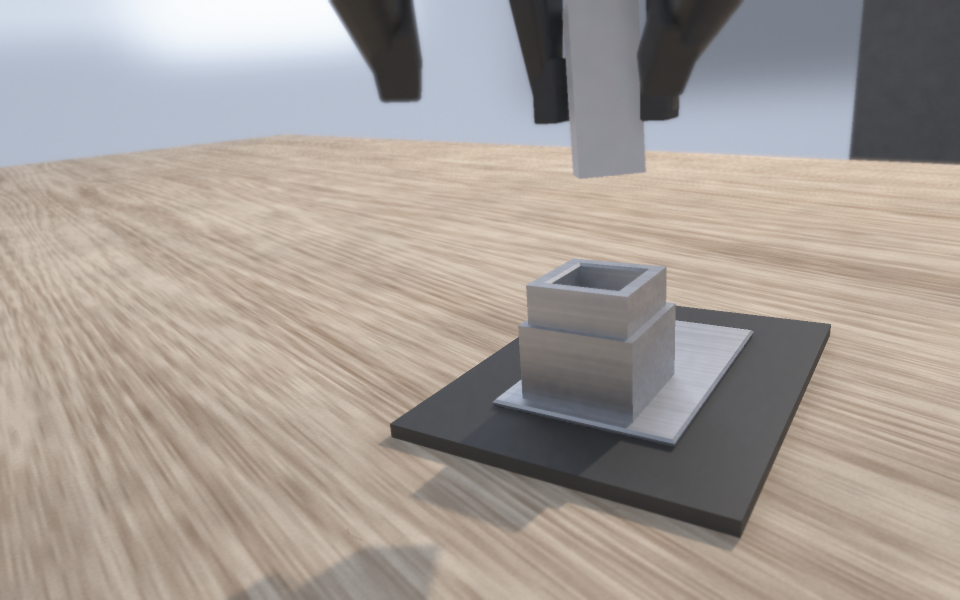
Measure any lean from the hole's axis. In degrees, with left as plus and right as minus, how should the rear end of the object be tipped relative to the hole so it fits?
-2.2°
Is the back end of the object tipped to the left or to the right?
left
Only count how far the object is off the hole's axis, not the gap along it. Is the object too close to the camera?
Yes.
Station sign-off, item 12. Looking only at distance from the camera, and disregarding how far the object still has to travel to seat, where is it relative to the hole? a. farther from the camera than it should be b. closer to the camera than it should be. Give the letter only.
b
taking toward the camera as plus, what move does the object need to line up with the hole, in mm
-4 mm
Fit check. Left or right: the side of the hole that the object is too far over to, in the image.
Right
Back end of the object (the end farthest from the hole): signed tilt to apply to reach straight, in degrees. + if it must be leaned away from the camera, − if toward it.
-4.3°
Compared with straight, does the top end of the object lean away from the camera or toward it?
away
